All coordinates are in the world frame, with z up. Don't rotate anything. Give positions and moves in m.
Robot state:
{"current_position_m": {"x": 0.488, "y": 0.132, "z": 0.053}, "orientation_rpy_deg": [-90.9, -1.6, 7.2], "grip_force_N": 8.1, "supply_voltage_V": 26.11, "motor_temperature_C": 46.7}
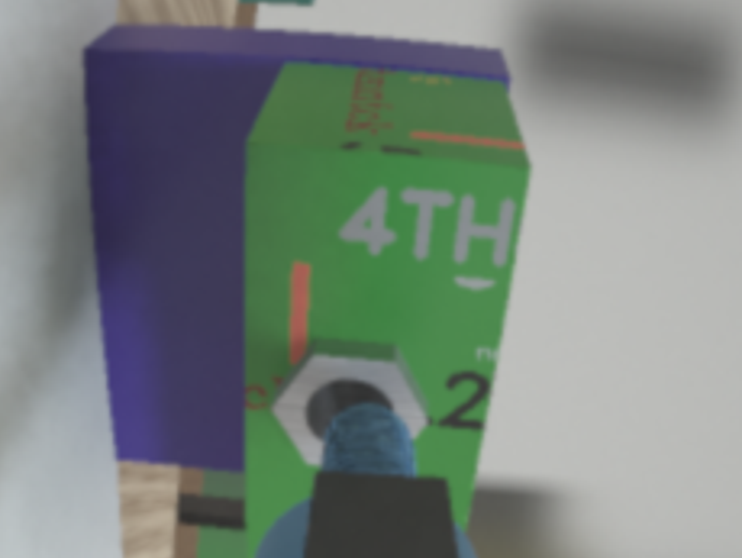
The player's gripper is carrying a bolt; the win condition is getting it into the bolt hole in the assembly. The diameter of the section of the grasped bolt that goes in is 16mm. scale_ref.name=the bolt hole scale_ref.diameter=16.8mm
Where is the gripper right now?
{"x": 0.488, "y": 0.132, "z": 0.053}

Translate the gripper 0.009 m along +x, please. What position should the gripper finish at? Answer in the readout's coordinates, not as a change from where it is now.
{"x": 0.497, "y": 0.132, "z": 0.053}
